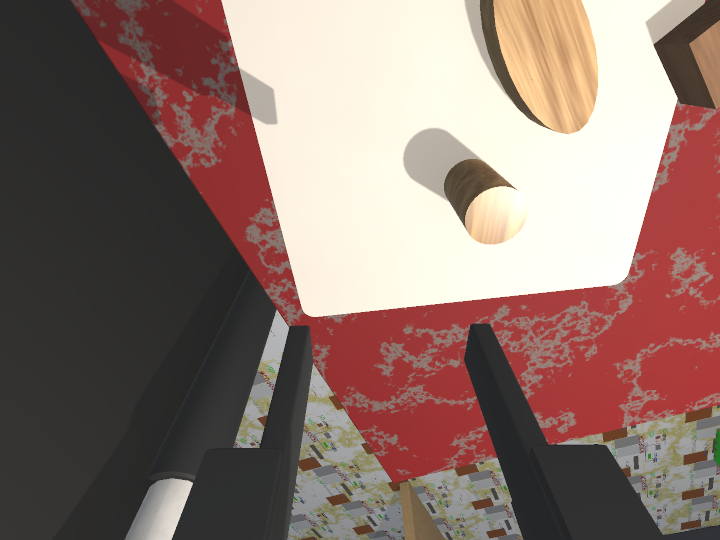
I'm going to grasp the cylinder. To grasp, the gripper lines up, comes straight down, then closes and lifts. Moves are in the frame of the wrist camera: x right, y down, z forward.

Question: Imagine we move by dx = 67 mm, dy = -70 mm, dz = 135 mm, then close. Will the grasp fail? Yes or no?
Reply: No

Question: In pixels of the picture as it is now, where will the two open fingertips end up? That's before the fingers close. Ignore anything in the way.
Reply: (427, 209) and (504, 208)

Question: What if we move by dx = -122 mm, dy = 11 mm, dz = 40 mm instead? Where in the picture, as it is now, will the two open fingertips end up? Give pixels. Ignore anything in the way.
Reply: (64, 349) and (183, 347)

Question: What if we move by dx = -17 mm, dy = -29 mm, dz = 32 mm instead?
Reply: (284, 264) and (408, 263)

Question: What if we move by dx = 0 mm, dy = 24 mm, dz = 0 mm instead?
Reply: (312, 408) and (465, 406)
